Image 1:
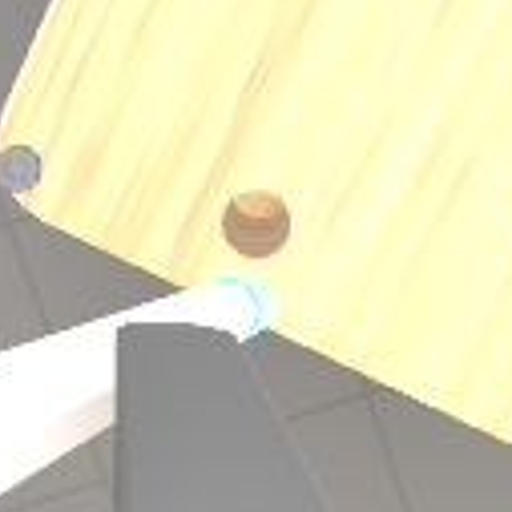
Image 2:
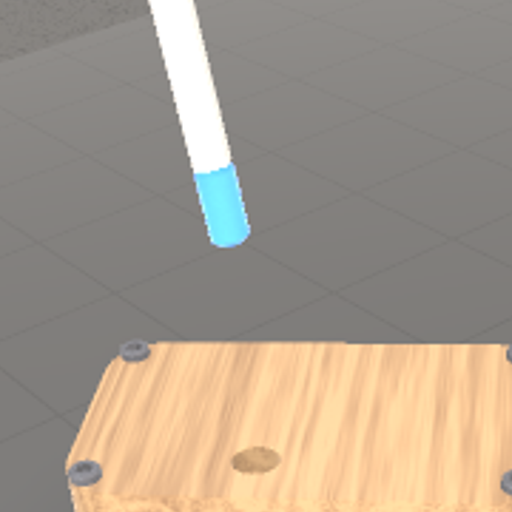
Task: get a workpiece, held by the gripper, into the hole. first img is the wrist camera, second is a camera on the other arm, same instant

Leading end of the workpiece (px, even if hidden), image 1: (243, 303)
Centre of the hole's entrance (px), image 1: (256, 225)
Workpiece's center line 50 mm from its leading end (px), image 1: (164, 341)
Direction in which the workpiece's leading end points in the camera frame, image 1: [0.18, -0.06, 0.98]
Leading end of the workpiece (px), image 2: (231, 241)
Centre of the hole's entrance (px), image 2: (255, 459)
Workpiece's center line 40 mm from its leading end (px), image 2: (173, 7)
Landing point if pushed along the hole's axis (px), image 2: (254, 464)
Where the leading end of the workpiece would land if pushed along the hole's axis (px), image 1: (251, 236)
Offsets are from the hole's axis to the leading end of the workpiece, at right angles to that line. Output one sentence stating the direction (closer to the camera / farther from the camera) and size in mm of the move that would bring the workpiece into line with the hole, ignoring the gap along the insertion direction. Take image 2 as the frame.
Move it 1.7 mm farther from the camera.
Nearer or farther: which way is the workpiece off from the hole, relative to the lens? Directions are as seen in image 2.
Nearer
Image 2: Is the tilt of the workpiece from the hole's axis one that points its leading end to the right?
Yes
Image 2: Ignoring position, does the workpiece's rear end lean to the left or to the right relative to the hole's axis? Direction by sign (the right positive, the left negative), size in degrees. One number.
-8.1
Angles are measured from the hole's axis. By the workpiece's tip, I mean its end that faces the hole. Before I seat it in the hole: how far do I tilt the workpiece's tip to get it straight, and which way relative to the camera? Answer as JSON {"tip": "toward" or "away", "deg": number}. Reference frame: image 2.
{"tip": "away", "deg": 6.1}
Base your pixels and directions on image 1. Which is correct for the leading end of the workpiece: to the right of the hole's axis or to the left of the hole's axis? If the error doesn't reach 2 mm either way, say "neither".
neither
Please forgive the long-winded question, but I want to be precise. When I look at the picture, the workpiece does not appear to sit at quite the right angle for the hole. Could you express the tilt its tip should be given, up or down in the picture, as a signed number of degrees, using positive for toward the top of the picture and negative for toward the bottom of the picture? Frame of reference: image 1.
+7.7°
